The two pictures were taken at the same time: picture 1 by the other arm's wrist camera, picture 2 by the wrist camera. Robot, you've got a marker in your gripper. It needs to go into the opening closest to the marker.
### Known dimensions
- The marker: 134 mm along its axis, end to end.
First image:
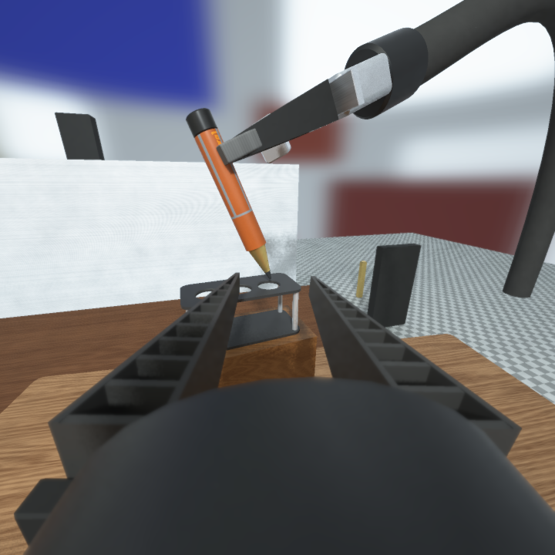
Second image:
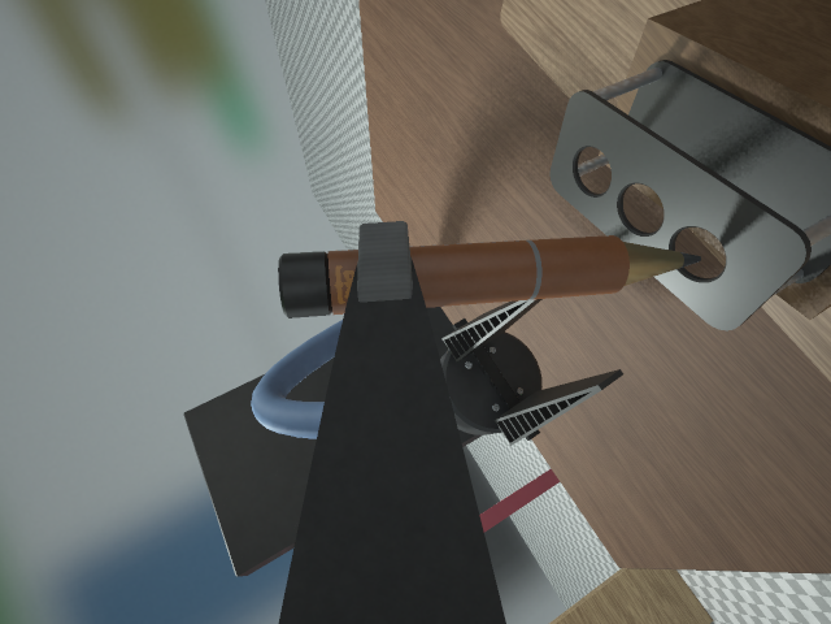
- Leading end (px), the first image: (270, 278)
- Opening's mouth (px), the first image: (268, 284)
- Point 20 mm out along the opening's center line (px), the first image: (268, 262)
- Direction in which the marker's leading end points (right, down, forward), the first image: [0.37, 0.86, 0.34]
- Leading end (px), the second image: (699, 258)
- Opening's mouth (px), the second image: (695, 255)
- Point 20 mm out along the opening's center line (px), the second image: (653, 278)
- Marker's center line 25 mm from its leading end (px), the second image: (630, 263)
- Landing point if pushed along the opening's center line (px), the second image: (707, 254)
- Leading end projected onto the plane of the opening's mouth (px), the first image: (270, 282)
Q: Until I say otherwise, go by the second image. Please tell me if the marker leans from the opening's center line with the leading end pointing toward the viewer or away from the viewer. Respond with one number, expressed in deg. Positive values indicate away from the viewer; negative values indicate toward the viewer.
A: -1
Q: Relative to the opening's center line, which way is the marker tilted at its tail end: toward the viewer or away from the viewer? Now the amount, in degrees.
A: 1 degree away
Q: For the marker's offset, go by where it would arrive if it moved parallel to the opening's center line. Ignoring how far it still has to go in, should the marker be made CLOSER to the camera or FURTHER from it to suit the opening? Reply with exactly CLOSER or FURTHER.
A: FURTHER
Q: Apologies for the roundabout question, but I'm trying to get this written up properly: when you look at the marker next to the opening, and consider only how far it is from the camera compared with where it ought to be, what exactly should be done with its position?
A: Move it farther from the camera
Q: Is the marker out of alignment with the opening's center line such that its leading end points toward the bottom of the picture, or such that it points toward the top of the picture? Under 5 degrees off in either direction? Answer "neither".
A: Down
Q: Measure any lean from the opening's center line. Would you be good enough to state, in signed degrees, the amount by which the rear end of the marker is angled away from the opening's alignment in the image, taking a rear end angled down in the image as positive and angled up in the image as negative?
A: -22°
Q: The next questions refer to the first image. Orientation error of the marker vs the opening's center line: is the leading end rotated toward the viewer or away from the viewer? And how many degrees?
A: 1 degree away
